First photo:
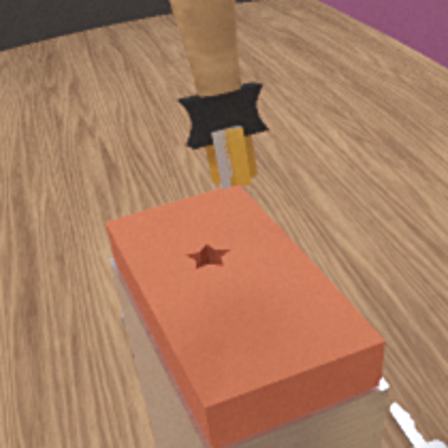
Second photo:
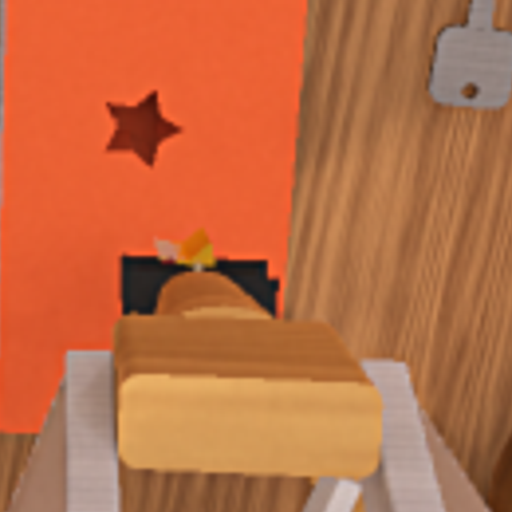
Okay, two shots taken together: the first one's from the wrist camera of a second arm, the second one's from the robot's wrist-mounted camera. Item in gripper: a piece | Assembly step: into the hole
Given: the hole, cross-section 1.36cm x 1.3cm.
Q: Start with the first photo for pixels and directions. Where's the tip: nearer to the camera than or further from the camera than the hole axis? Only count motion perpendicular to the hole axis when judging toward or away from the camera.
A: Nearer
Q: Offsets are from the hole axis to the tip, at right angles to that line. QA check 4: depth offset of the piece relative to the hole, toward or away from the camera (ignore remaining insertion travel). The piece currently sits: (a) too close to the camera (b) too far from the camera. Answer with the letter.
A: a
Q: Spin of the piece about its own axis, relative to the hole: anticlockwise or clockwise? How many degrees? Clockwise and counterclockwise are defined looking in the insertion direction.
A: 0°
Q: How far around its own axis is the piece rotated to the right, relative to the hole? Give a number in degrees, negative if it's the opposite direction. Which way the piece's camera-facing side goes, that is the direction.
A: 0
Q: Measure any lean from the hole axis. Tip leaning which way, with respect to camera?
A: Toward the camera.
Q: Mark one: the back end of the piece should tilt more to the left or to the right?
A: right
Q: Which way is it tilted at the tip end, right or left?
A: right
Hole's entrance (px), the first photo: (208, 256)
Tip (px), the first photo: (235, 181)
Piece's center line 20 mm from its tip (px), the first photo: (222, 106)
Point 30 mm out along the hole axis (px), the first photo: (196, 165)
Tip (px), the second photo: (187, 264)
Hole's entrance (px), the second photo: (140, 128)
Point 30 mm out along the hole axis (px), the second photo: (149, 188)
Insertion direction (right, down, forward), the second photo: [0.04, -0.28, 0.96]
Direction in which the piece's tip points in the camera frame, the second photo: [0.04, -0.10, 0.99]
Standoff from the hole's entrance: 28.6 mm
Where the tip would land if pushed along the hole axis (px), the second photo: (175, 200)
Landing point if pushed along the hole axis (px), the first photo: (244, 271)
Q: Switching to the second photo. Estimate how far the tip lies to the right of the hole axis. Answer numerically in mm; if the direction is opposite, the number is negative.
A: 3.6
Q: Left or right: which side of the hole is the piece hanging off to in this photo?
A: right
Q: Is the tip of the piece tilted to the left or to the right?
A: The tip is tilted to the left.
